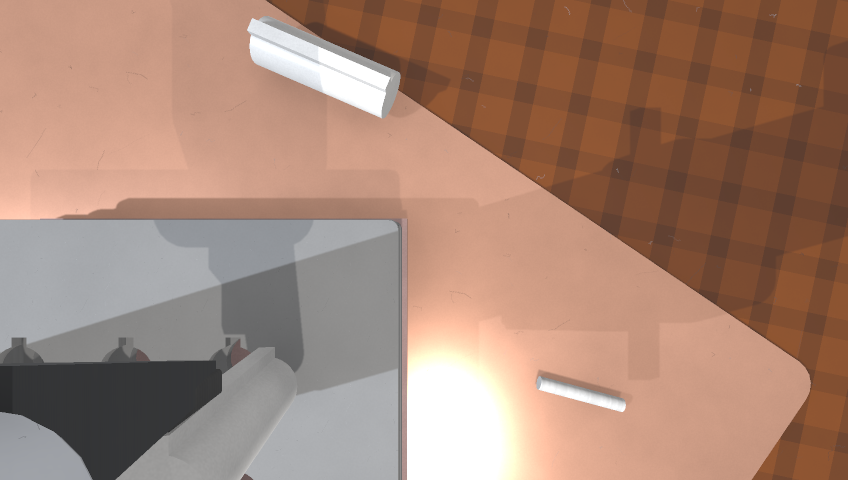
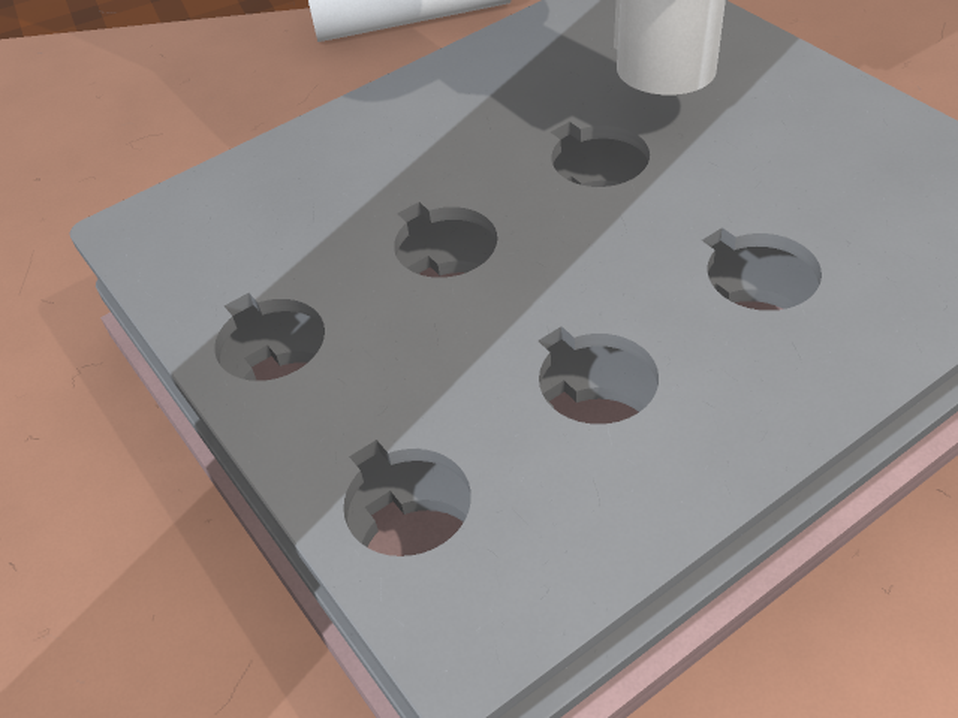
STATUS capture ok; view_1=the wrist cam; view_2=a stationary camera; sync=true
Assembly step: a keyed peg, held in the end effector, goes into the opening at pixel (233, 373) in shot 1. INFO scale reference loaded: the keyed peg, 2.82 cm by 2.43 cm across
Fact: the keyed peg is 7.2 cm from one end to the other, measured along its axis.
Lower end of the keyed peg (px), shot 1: [266, 387]
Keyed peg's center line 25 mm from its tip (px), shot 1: [241, 414]
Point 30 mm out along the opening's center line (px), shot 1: [191, 403]
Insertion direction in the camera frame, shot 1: [0.00, 0.00, 1.00]
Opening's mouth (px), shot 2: [600, 155]
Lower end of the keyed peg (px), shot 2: [666, 68]
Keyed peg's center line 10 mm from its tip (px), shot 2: [669, 31]
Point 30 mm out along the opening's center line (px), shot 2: [599, 50]
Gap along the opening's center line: 1.53 cm
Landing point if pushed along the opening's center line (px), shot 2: [663, 119]
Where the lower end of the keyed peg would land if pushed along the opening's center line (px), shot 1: [281, 373]
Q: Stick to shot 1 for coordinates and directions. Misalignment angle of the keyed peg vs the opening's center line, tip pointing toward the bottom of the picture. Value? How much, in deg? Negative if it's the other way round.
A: 1
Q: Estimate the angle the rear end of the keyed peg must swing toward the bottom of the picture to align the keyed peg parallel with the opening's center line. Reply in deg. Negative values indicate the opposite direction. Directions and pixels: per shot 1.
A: 1
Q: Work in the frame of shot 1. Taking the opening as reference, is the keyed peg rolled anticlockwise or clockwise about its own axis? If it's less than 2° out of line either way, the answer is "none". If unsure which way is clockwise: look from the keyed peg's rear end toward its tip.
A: none
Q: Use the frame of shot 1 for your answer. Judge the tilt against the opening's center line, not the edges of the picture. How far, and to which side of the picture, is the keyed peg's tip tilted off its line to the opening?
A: 4° to the left
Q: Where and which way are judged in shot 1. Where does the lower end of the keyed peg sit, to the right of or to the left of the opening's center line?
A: Right
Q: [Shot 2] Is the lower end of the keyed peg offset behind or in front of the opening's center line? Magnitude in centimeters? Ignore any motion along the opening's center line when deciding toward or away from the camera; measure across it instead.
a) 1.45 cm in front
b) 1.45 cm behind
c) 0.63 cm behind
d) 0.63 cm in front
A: b
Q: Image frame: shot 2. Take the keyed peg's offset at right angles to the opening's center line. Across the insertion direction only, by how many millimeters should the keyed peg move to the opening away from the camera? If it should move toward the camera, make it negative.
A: -14.5 mm
